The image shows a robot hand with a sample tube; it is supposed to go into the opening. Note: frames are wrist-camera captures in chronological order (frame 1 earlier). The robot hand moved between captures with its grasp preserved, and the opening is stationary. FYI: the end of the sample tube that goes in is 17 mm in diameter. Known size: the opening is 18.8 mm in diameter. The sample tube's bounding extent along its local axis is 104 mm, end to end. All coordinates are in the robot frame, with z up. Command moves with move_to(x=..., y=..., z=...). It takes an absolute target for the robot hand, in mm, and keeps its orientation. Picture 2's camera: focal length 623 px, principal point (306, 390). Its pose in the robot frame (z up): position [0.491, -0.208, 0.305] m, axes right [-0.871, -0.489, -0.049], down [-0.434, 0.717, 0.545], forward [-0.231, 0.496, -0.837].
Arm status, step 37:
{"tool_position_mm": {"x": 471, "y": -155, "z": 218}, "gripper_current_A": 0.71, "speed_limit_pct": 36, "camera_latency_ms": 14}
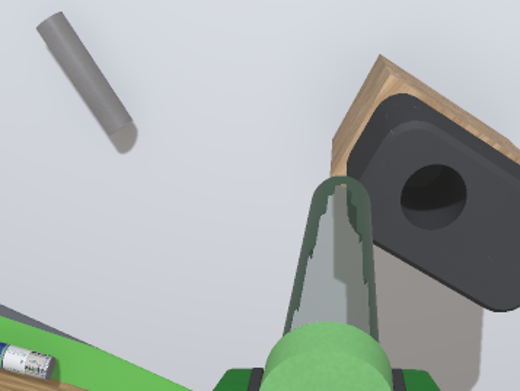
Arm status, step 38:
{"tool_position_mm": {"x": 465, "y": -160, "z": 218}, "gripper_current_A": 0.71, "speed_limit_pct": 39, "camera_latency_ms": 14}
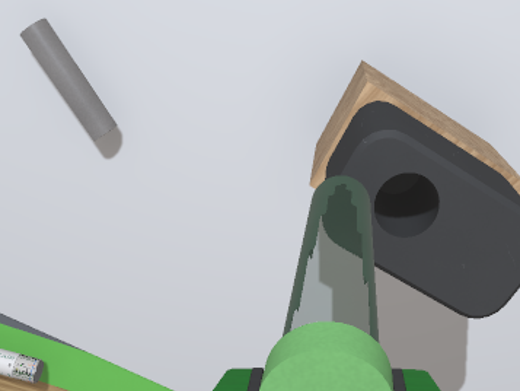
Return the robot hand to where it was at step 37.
move_to(x=471, y=-155, z=218)
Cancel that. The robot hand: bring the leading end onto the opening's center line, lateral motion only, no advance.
move_to(x=448, y=-169, z=218)
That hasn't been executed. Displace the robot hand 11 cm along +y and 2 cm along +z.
move_to(x=465, y=-50, z=238)
